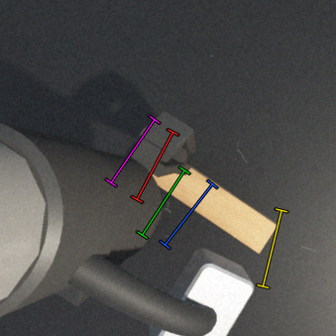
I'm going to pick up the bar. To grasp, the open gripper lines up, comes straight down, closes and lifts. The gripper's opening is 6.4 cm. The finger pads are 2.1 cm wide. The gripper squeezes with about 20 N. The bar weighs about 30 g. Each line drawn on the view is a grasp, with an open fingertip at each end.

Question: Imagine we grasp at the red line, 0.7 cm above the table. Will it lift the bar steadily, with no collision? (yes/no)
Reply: yes
